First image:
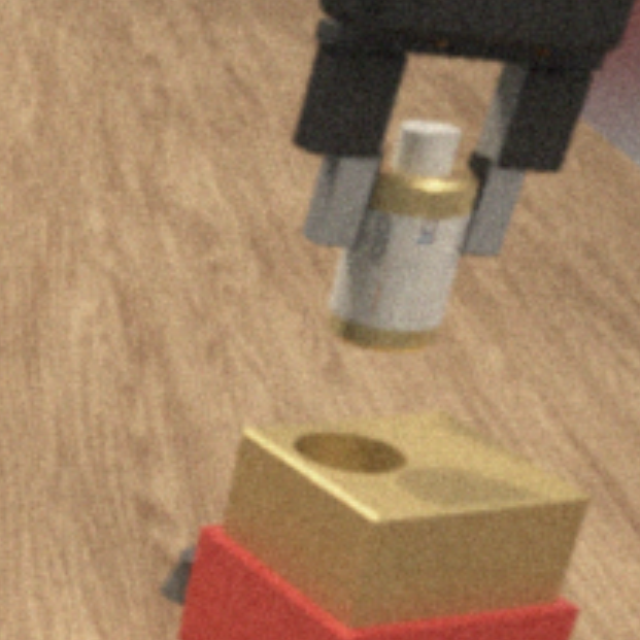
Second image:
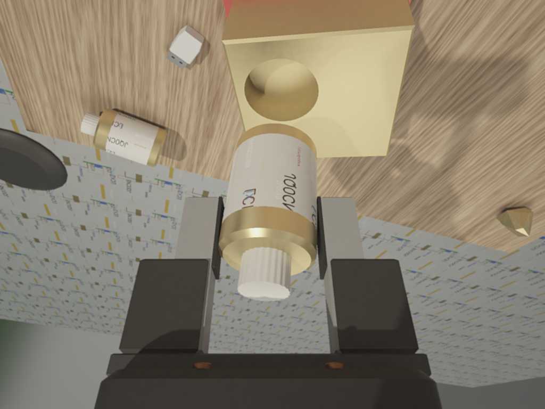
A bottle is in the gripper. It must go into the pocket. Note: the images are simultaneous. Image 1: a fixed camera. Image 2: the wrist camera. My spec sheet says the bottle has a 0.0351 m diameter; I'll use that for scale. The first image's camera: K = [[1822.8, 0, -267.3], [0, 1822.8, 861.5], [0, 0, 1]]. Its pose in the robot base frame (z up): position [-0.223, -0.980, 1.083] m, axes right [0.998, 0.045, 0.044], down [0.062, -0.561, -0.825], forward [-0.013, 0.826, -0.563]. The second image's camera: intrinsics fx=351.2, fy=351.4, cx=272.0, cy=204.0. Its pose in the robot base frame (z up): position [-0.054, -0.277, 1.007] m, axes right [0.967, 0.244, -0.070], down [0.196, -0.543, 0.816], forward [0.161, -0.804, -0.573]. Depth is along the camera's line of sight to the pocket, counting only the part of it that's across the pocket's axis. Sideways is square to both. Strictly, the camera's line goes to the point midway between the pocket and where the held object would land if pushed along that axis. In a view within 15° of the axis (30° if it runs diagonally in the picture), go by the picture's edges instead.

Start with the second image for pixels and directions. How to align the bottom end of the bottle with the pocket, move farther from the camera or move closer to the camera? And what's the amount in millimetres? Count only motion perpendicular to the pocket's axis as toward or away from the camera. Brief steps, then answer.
The second image: leading end at [276, 150], pocket at [281, 92]
The first image: leading end at [379, 337], pocket at [350, 452]
Let g be the gap along the axis, d the offset away from the second image's camera, and s the offset to the right in the second image
s ≈ 0.1 mm
In the second image it looks 24.2 mm out along the axis: 0.61 g + 0.79 d = 24.2
In the first image it looks 37.0 mm out along the axis: 0.94 g - 0.29 d + 0.16 s = 37.0
Solving: g = 39.4 mm, d = 0.2 mm
Answer: closer, 0.2 mm
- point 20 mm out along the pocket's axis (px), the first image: [364, 394]
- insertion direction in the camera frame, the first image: [-0.04, 0.83, 0.56]
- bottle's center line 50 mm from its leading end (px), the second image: [267, 253]
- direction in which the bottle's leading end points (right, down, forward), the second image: [0.07, -0.81, 0.58]
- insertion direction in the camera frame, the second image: [0.07, -0.82, 0.57]
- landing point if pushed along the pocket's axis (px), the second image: [281, 93]
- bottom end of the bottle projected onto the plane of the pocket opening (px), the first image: [350, 452]
